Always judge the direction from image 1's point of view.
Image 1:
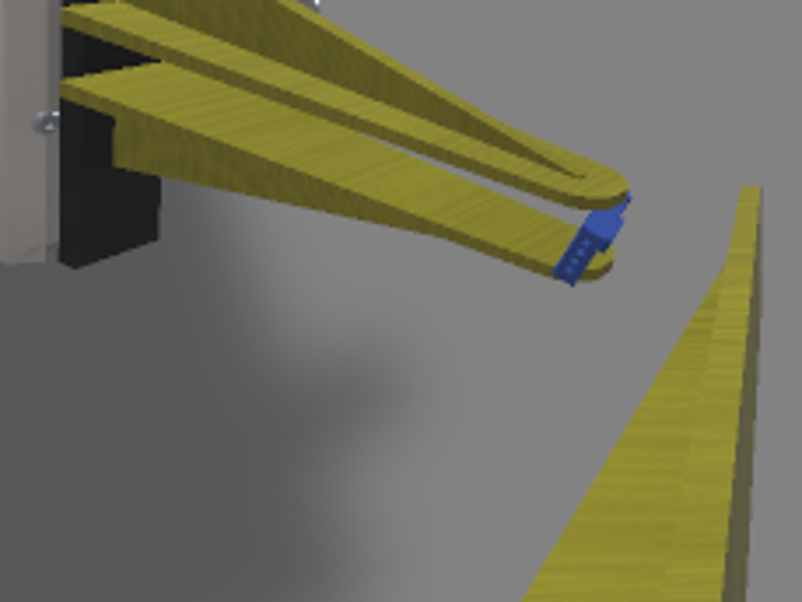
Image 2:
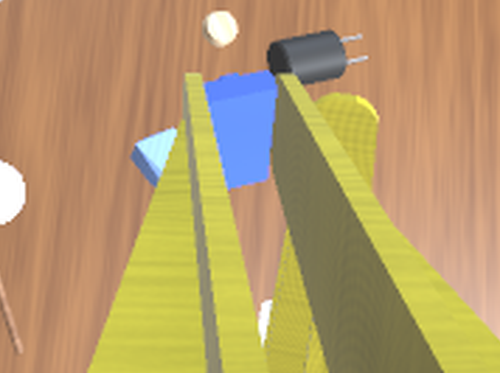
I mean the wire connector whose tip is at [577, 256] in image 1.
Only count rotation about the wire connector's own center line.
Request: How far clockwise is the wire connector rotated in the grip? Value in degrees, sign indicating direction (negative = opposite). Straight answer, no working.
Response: +20
